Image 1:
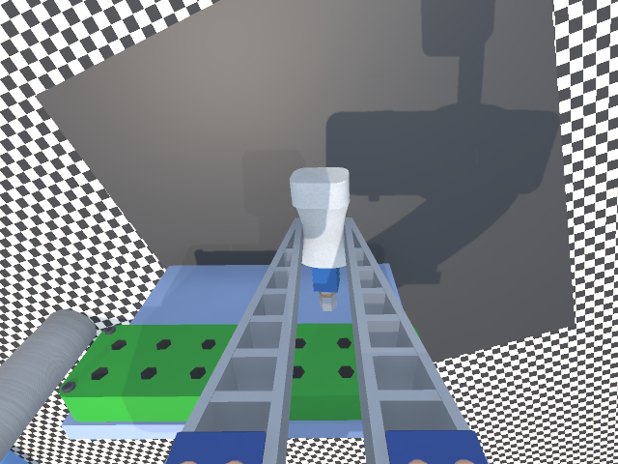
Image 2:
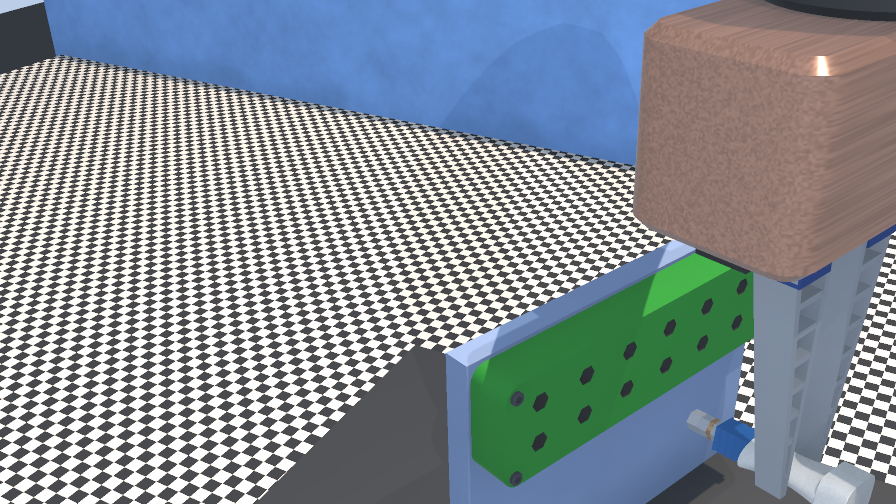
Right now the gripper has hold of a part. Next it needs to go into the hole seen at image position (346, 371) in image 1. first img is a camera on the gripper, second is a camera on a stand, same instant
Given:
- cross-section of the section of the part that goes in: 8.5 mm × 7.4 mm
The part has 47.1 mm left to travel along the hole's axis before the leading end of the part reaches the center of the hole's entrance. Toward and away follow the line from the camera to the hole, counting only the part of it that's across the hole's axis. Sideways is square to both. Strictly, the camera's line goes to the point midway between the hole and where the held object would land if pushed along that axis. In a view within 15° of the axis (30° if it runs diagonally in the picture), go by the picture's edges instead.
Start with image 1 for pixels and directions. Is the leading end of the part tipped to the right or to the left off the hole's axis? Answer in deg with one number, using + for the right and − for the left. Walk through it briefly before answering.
Leading end at [328, 306]
50 mm back along its center line: [322, 215]
If it were straight, that would be at [328, 214]
The difference has a component of 5.8 px to the left
At about 2.39 px/mm, that's 5.8 / 2.39 = 2.4 mm
Its rear end leans asin(2.4 / 50) = 3° that way, so its leading end points to the right
Final answer: 3
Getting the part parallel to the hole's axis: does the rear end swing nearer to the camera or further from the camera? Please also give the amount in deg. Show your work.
If it were straight, the part would be seen about 49° from end-on
It's seen about 47° from end-on
Its rear end leans 49 - 47 = 2° nearer to the camera, so its leading end points further from the camera
Final answer: 2° further
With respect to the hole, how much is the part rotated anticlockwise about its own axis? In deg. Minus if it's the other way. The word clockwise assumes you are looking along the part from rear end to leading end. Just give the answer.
-9
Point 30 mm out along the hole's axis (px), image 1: [347, 331]
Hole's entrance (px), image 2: [587, 375]
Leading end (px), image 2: [692, 418]
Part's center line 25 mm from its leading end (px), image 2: [748, 446]
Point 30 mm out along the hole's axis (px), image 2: [642, 408]
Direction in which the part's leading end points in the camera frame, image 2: [-0.68, -0.32, 0.66]
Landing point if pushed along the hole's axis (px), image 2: [602, 366]
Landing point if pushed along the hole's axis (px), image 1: [328, 371]
